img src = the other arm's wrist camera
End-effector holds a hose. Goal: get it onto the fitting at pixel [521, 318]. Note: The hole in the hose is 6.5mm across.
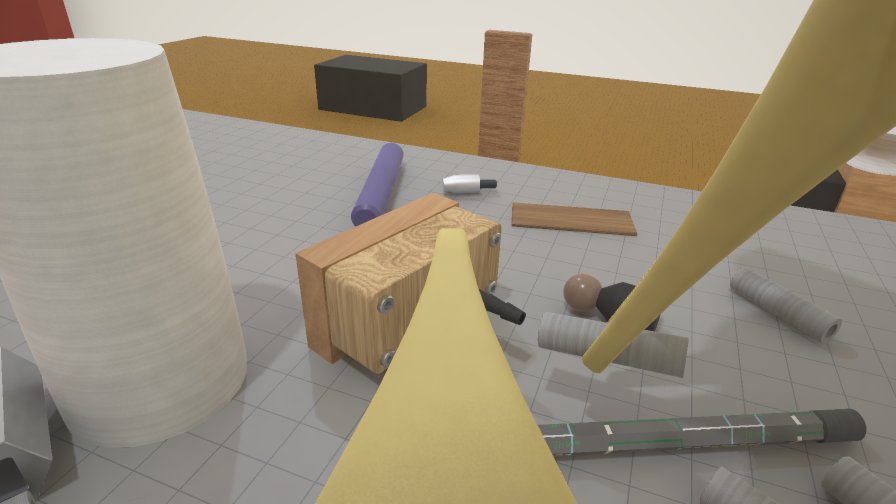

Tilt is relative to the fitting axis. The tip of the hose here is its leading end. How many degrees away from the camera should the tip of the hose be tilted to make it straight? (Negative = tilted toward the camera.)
8°
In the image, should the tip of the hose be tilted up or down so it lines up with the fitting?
up
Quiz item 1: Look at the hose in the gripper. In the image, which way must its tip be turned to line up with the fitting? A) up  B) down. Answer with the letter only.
A
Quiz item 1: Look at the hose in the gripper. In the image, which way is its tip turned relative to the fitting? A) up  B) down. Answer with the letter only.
B
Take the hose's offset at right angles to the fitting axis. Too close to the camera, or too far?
Too close.
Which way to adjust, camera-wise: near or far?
Far.
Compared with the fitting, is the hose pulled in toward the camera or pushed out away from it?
Pulled in
